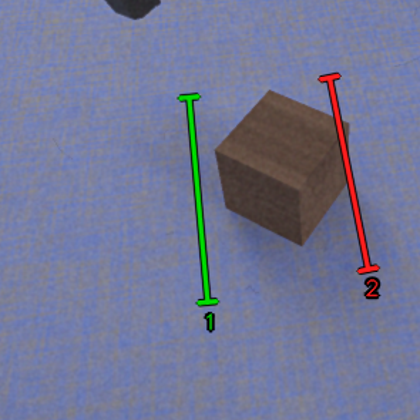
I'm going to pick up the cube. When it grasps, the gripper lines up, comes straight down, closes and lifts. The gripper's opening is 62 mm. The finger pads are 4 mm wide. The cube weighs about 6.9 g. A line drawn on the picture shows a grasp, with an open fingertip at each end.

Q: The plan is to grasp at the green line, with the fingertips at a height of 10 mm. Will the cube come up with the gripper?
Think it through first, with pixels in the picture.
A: Open fingertips: (189, 97) and (207, 302)
Way in: clear.
Between the pads: nothing. They close 4 mm to the side of it.
Answer: No
